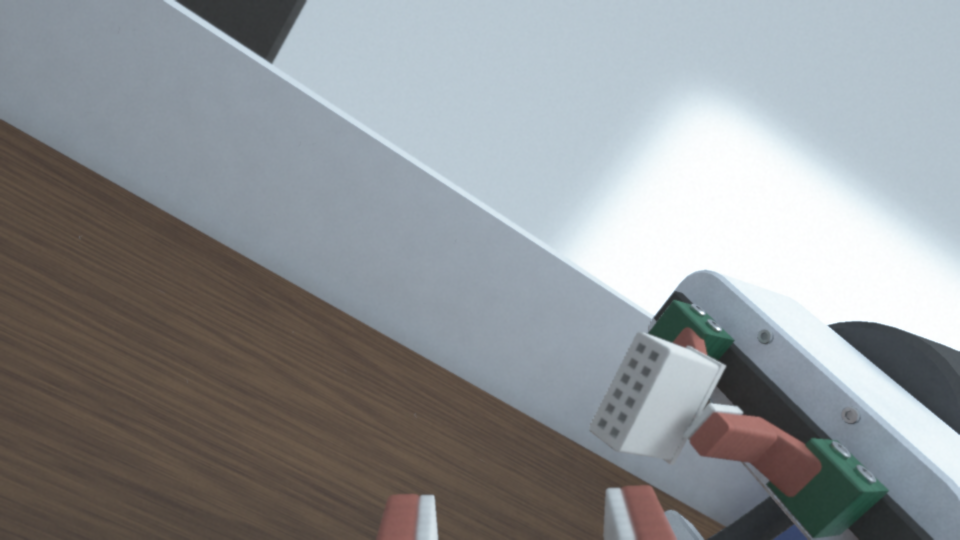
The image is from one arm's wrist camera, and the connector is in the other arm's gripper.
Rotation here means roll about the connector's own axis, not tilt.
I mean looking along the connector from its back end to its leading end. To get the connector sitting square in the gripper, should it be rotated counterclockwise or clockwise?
counterclockwise
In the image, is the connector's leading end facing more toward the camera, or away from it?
toward
